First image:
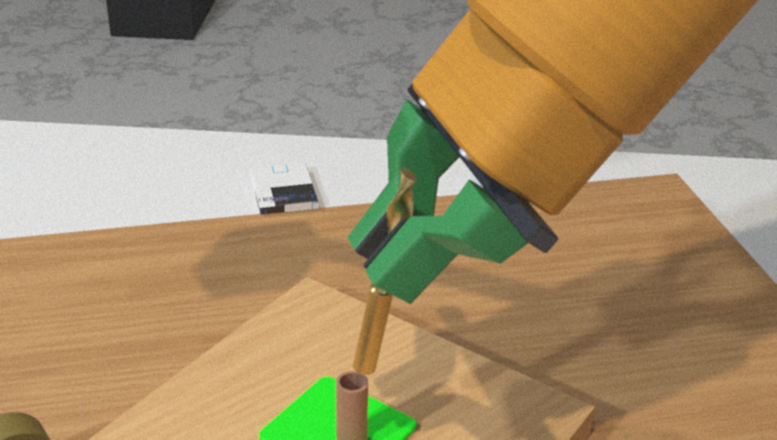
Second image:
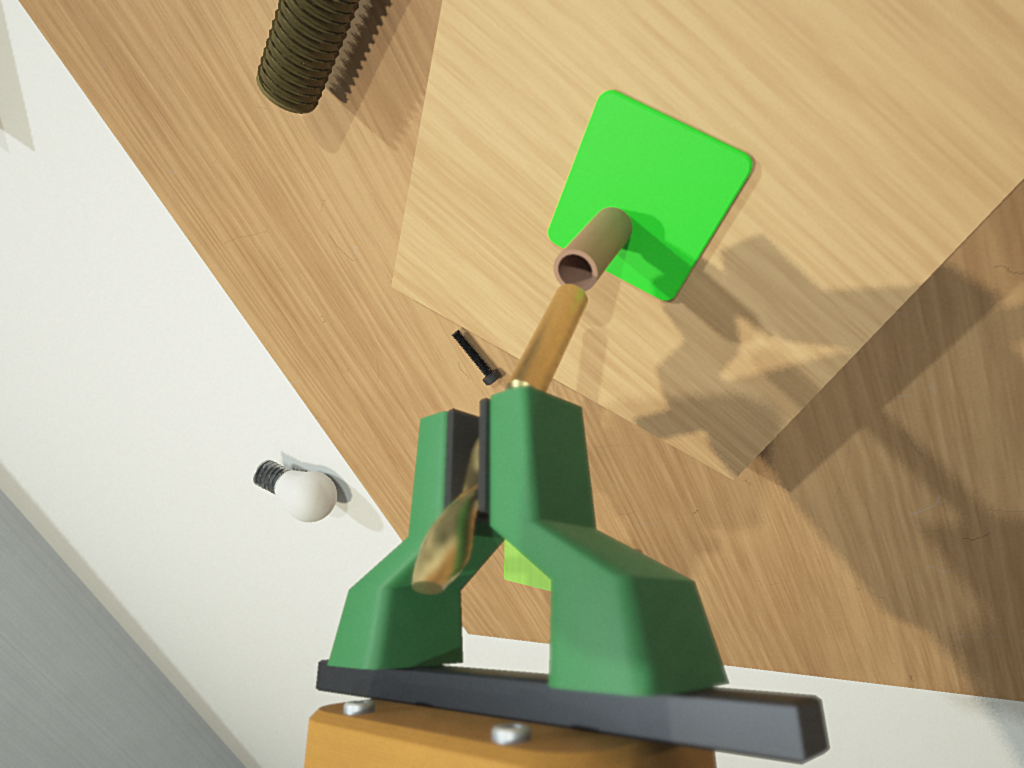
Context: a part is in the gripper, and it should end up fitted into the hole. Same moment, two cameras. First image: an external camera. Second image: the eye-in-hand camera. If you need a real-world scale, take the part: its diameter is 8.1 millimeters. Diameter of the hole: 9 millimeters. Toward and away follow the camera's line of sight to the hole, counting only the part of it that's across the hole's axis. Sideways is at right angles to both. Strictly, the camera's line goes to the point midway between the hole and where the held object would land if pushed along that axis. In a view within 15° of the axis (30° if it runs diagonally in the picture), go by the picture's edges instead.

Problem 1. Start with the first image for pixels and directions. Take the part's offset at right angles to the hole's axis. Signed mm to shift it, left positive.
4.0 mm

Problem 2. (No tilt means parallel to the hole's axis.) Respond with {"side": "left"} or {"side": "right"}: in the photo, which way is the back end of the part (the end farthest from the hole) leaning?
{"side": "right"}

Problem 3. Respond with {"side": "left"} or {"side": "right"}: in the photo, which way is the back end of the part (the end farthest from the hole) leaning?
{"side": "right"}
